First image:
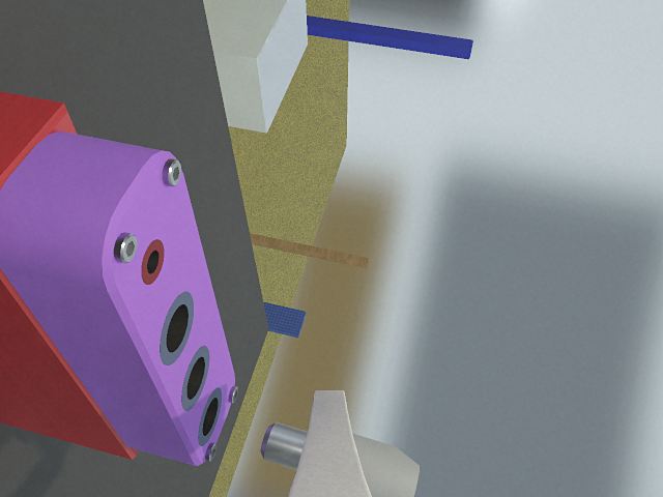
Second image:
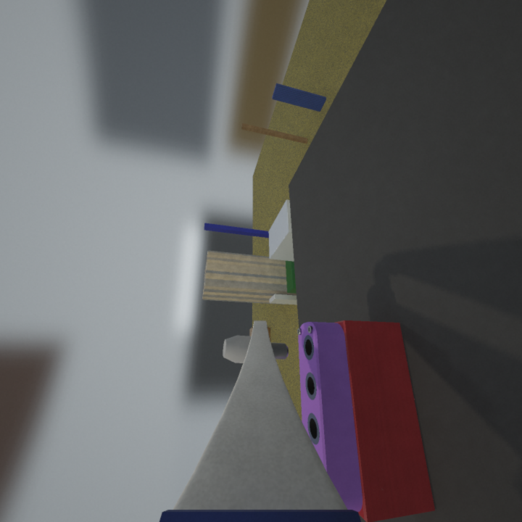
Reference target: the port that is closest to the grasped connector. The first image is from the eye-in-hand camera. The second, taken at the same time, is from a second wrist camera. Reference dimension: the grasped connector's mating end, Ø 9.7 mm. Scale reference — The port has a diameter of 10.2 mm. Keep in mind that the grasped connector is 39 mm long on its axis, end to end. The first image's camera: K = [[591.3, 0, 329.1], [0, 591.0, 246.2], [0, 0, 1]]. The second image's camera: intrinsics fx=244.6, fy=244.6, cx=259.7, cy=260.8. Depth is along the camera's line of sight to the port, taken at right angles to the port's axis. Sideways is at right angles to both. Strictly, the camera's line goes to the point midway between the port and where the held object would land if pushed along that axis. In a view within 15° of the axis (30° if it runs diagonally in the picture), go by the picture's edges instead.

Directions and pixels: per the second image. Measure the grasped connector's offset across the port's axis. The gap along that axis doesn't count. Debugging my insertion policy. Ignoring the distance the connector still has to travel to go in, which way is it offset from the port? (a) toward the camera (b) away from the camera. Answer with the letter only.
a

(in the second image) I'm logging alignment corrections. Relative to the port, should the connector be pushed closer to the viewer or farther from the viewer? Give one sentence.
It should be pushed farther from the viewer.

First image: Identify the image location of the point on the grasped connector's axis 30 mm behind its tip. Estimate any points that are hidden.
(379, 475)

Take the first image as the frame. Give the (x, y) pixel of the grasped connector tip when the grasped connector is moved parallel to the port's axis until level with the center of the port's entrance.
(204, 423)

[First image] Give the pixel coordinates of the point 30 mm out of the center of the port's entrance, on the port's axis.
(319, 445)

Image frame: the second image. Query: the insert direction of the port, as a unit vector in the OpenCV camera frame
[0.97, 0.10, 0.23]

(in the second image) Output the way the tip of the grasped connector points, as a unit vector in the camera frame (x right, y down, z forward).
[0.96, 0.14, 0.25]

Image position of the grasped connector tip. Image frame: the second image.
(286, 351)

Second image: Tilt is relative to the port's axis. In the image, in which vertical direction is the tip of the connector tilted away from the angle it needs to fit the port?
Down

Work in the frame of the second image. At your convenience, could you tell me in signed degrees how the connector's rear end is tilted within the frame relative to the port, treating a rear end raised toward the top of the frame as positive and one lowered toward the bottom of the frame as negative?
+2°

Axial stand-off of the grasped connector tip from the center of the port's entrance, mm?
16.6 mm

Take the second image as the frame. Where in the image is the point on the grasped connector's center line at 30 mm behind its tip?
(239, 349)

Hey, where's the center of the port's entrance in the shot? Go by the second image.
(308, 347)

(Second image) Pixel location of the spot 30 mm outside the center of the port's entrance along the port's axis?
(264, 346)

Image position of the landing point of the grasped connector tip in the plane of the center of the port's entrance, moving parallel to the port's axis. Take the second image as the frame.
(310, 351)

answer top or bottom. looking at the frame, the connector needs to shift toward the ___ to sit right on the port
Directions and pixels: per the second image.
top

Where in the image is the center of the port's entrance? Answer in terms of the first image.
(210, 416)

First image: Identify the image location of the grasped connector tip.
(265, 439)

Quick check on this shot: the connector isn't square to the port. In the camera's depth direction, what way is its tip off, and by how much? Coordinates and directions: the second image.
Away from the camera, 2°

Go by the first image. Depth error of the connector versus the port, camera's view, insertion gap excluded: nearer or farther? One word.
nearer

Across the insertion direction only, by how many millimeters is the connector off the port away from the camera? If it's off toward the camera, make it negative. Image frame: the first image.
-3.6 mm
